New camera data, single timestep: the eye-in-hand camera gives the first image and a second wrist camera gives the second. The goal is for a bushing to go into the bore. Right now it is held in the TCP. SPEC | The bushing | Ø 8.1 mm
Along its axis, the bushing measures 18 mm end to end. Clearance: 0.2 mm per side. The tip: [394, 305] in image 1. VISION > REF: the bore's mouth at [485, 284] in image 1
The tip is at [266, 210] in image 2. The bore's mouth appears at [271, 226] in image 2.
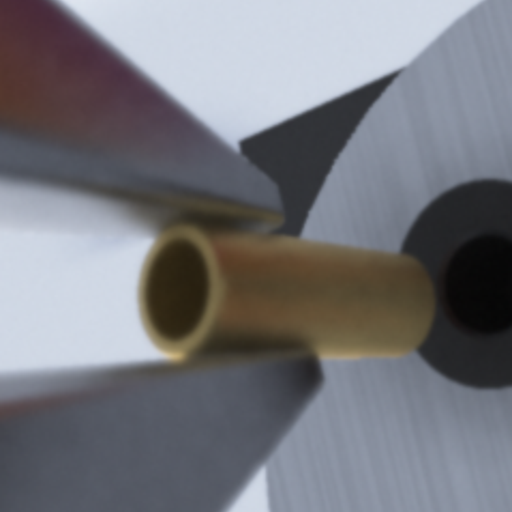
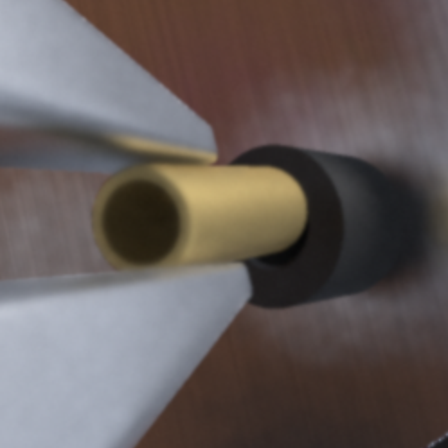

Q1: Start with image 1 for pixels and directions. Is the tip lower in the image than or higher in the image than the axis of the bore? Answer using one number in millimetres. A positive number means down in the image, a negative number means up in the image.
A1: 1.7
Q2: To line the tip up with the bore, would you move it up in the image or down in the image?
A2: up
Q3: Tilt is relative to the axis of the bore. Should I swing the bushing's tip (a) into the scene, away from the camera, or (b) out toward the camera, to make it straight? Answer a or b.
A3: a
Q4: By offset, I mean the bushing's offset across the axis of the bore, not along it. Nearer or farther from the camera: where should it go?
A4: nearer
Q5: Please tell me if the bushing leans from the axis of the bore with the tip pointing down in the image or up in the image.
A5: down
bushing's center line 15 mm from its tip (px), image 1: [225, 293]
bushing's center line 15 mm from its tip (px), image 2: [169, 219]
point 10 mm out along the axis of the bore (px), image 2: [205, 228]
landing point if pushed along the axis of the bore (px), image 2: [307, 210]
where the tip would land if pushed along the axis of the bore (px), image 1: [439, 304]
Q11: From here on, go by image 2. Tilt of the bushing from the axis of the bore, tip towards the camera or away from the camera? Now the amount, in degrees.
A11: away, 9.5 deg
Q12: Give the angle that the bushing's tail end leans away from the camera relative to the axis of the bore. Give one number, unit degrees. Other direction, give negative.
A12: -9.5
